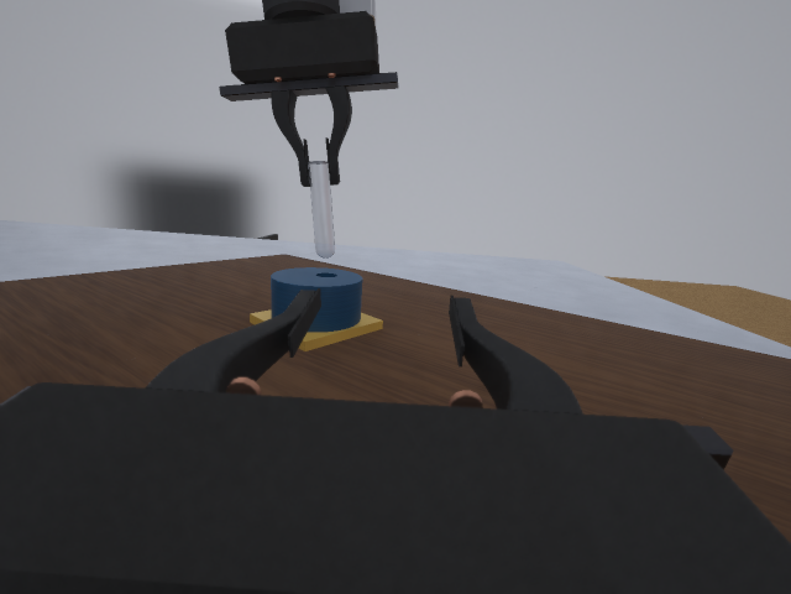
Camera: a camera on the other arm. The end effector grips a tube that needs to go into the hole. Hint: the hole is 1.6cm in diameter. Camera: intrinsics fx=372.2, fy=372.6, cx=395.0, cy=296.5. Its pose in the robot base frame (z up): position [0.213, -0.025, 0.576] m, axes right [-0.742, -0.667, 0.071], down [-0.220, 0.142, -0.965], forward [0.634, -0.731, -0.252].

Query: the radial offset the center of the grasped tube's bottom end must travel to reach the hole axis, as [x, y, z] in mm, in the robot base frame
[3.1, -3.4, 0.0]
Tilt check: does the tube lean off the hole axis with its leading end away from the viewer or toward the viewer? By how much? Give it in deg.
toward, 5°
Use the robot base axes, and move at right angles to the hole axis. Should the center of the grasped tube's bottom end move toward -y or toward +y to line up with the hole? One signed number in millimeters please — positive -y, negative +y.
+3.4
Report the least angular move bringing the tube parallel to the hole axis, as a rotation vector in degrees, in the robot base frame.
[2, -7, 0]
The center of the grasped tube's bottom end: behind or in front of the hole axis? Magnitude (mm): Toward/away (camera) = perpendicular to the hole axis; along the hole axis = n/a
Unclear from this view: probably between 20.0 mm in front and 1.0 mm in front. A closer look or another angle would help.
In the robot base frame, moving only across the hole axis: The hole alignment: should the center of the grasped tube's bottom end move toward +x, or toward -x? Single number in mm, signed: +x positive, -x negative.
+3.1
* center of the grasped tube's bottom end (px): [326, 258]
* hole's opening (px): [326, 275]
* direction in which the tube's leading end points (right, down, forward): [0.04, 0.98, 0.19]
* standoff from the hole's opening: 13.7 mm
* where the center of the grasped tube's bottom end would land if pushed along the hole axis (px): [325, 276]
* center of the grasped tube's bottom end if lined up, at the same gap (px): [327, 257]
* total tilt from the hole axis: 7°
